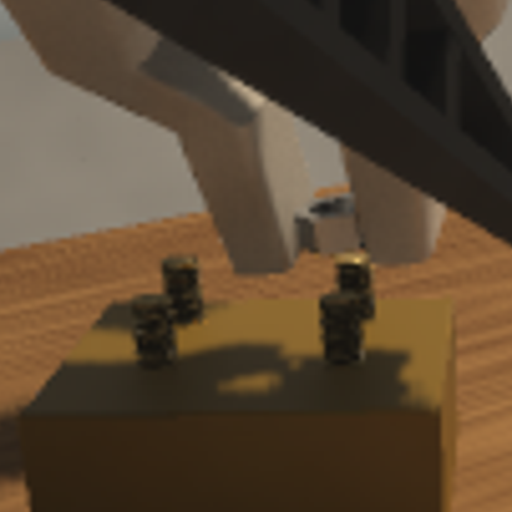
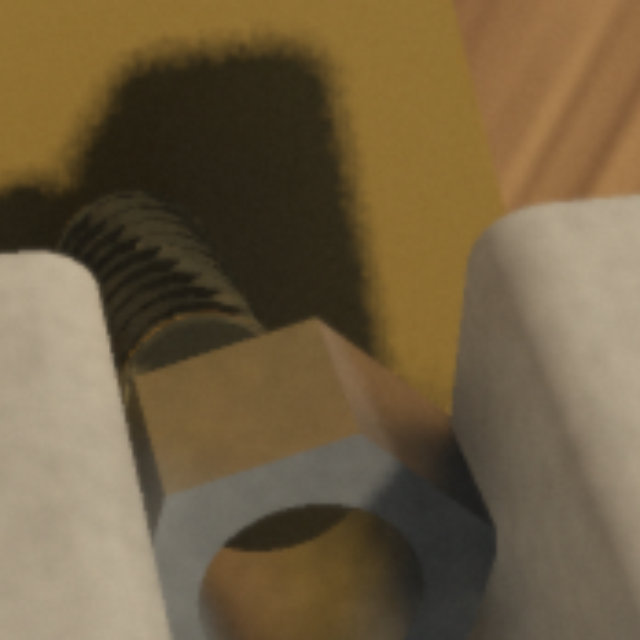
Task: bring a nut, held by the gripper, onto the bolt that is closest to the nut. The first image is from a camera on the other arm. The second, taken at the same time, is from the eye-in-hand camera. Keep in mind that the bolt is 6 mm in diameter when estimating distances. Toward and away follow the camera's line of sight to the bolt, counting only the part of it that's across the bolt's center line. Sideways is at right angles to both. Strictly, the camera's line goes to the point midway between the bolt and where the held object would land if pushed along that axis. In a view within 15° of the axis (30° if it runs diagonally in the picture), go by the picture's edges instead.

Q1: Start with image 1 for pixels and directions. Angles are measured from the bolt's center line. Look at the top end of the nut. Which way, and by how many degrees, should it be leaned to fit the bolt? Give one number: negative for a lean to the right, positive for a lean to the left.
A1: -7.9°
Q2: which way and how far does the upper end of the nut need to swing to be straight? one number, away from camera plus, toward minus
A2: +6.1°
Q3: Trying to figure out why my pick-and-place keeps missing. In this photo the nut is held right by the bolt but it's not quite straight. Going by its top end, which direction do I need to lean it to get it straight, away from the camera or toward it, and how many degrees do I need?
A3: Away from the camera, 6.1°
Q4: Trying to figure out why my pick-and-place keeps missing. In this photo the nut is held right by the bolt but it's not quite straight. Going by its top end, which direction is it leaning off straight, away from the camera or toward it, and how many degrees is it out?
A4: Toward the camera, 6.1°
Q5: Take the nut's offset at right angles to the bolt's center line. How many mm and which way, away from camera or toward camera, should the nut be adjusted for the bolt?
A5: 2 mm toward the camera.
